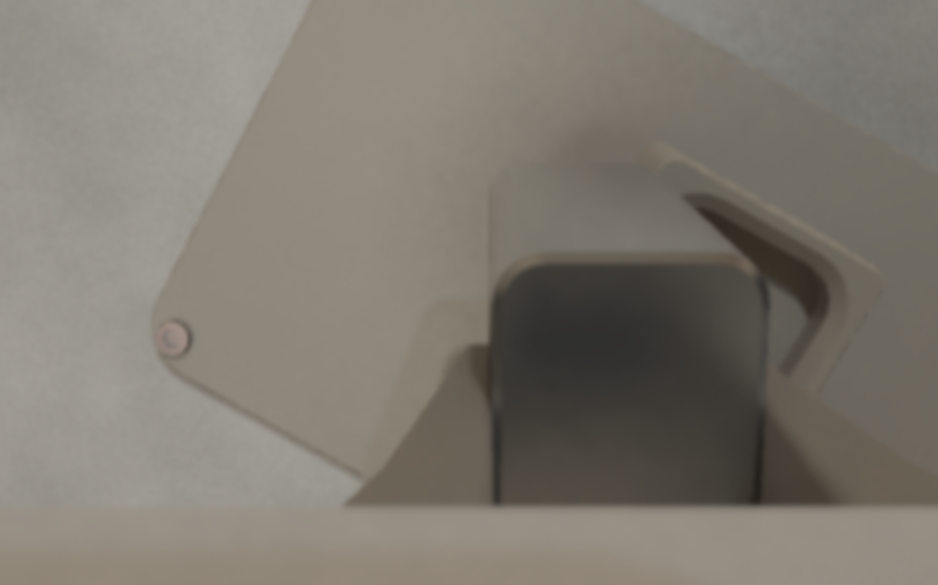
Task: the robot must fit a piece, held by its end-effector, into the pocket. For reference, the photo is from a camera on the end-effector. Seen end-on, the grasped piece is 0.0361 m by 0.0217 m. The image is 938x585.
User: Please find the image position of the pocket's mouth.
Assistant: [684, 372]

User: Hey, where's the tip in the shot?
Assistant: [574, 307]

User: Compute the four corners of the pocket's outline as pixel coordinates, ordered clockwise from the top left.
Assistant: [680, 192], [849, 288], [689, 544], [526, 452]

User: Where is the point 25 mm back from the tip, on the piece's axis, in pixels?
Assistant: [590, 358]

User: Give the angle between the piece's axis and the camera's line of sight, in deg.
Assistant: 13.1

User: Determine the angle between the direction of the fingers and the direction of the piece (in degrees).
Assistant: 0.0

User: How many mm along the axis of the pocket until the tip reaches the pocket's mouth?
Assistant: Unclear when looking along the axis: roughly 0 to 7 mm. A side view would settle it.

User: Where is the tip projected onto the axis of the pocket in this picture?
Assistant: [687, 378]

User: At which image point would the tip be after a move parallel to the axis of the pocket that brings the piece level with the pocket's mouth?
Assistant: [574, 302]

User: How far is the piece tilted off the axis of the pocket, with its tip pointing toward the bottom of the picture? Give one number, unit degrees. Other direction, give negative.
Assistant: -2.7

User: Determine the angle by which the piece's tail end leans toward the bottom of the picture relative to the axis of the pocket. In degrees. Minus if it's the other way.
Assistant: +2.7

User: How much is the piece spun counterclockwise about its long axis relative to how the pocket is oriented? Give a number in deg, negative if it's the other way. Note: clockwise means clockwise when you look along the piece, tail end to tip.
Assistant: +29.1

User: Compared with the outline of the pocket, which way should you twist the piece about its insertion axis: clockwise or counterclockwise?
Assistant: Twist it clockwise.

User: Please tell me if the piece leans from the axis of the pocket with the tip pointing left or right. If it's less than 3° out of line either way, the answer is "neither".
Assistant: left

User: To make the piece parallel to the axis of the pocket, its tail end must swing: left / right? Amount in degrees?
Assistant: 3.8° left

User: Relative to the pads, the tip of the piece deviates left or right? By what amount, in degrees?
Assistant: 0.0°

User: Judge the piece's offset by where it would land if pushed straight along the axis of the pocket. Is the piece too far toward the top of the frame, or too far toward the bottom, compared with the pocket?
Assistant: Too far toward the top

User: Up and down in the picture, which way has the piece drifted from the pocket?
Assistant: Up
